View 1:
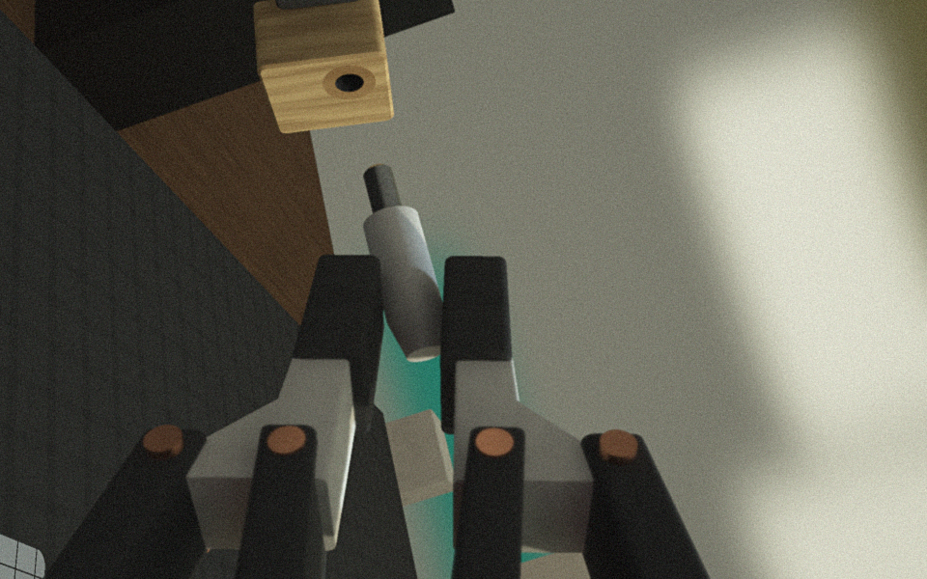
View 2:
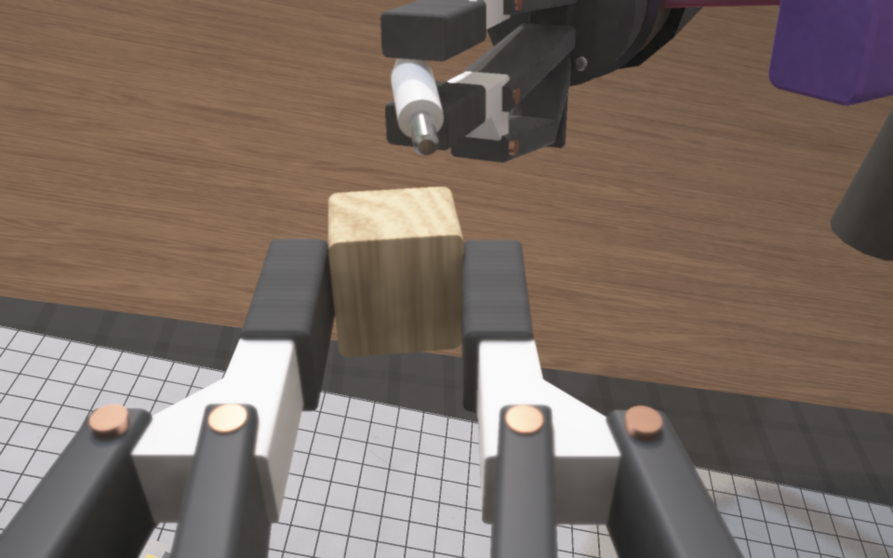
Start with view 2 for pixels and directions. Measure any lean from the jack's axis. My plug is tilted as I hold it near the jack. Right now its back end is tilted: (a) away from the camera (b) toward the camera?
b

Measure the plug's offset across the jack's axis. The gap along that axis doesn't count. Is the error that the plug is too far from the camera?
No

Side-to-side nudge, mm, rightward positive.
-6.0 mm
